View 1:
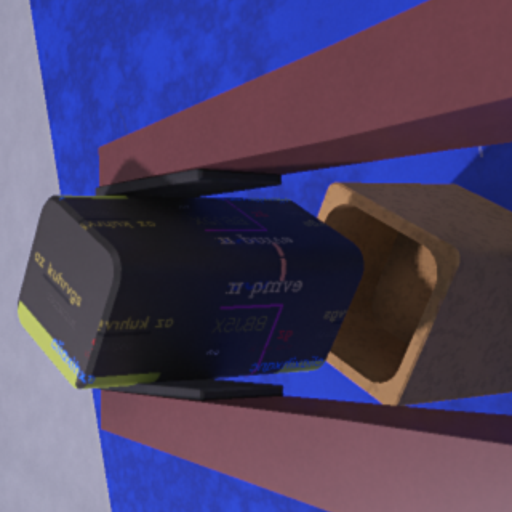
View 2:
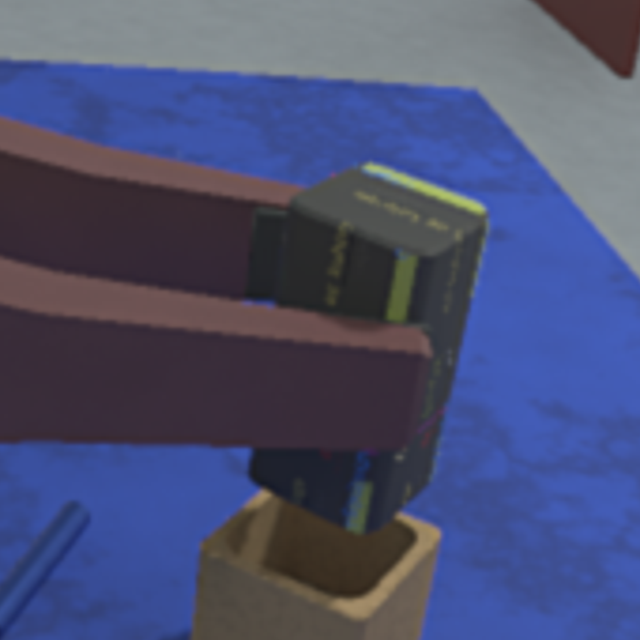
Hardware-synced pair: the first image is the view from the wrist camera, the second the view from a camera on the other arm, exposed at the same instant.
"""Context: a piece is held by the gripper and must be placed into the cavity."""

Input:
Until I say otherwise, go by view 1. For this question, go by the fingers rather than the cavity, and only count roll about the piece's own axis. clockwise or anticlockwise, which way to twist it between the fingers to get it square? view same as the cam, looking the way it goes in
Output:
anticlockwise

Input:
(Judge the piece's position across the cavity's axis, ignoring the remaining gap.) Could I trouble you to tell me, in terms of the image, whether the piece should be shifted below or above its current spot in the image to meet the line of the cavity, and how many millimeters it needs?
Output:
Below, 2.3 mm

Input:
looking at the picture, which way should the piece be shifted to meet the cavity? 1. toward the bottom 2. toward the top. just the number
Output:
1

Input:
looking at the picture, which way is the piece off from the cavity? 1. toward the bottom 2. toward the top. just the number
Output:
2

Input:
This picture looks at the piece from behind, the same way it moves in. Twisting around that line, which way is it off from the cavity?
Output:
Clockwise.

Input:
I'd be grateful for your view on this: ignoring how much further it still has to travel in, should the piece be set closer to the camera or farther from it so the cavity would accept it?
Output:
closer

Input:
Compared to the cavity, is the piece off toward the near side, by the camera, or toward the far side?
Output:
Toward the far side, 1.2 mm.

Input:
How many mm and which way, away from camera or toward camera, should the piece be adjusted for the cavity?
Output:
1.2 mm toward the camera.
